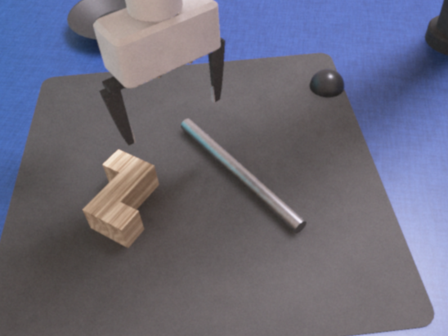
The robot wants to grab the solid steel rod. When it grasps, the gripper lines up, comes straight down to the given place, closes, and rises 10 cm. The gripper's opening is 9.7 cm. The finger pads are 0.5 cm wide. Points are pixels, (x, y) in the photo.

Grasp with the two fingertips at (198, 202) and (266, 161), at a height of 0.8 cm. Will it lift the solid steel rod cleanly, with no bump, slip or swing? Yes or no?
Yes
